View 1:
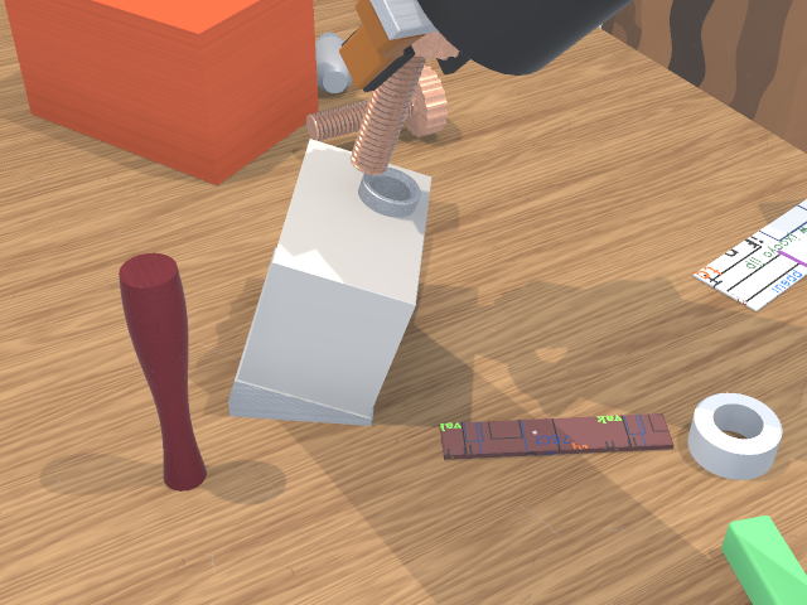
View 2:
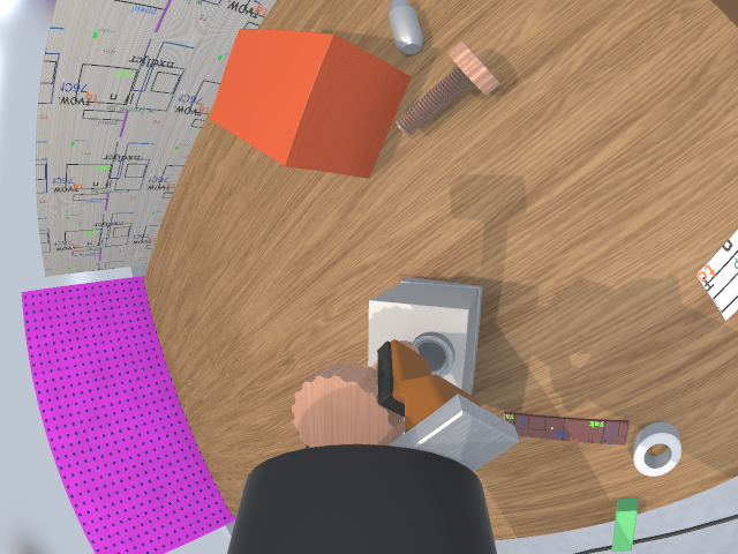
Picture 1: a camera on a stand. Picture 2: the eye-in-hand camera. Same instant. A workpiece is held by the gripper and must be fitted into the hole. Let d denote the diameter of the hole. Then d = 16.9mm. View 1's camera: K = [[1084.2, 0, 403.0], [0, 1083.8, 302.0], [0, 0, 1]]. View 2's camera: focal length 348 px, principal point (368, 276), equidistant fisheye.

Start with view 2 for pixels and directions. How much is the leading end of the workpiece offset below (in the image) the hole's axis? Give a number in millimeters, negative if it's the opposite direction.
-2.5

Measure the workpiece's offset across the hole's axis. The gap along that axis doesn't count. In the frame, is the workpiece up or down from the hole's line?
It's up from the line in the frame.

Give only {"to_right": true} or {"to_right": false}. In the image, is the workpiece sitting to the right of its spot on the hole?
{"to_right": false}

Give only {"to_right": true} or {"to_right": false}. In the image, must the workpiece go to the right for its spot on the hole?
{"to_right": true}
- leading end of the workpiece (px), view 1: (368, 164)
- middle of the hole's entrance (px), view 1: (392, 184)
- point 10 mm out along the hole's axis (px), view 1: (399, 164)
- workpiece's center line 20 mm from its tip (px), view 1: (382, 123)
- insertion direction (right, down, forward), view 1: [-0.30, 0.72, 0.62]
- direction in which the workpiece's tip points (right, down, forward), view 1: [-0.30, 0.72, 0.62]
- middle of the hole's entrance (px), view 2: (429, 358)
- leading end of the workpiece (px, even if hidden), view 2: (405, 354)
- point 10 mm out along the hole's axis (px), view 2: (424, 365)
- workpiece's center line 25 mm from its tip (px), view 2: (389, 373)
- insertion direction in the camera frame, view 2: [0.38, -0.14, 0.91]
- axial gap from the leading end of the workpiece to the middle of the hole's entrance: 4.4 mm
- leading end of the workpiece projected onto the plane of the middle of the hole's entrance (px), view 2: (407, 351)
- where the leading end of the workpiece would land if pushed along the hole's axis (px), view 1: (365, 172)
